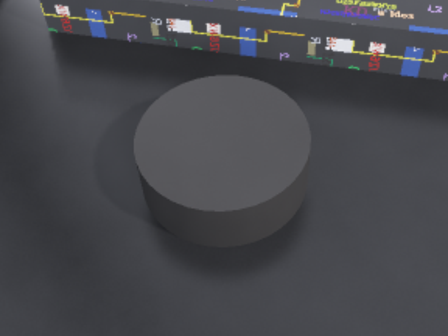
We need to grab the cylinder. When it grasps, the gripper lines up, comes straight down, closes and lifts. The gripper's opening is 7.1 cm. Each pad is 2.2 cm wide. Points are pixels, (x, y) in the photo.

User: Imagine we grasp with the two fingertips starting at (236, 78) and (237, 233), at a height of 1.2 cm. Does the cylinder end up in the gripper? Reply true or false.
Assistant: true
